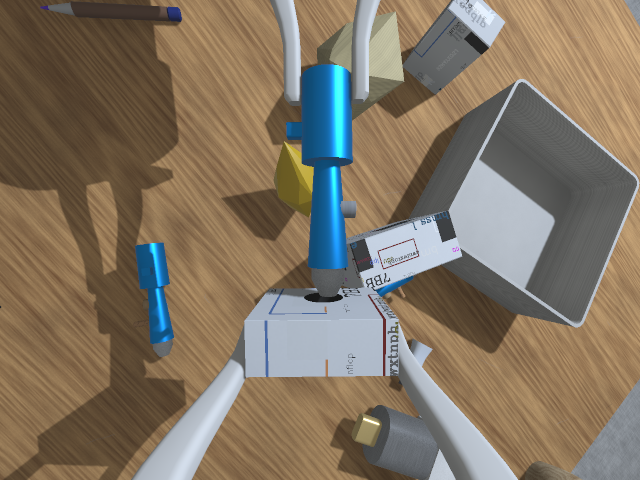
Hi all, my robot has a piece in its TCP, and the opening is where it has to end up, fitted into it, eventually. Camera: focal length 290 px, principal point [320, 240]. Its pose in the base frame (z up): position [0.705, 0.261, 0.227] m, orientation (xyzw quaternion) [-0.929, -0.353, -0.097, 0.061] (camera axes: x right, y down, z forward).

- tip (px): [328, 294]
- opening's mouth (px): [323, 297]
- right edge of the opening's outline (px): [342, 297]
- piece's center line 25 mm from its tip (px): [327, 224]
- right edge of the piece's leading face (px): [336, 294]
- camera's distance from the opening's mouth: 10.6 cm
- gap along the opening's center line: 1 mm
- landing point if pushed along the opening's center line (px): [328, 296]

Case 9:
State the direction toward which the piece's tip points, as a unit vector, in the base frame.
[0.68, -0.72, -0.10]

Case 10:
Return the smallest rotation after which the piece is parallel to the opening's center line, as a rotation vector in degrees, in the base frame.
[0, 0, 0]

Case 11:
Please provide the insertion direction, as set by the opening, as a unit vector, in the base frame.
[0.68, -0.72, -0.10]

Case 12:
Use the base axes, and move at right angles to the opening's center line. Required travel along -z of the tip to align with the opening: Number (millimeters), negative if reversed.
0

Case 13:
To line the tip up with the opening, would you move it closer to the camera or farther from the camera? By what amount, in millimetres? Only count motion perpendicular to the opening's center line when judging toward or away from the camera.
0 mm

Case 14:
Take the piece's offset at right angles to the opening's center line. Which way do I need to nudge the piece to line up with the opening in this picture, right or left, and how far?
Left, 2 mm

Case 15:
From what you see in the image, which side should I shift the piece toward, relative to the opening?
The left
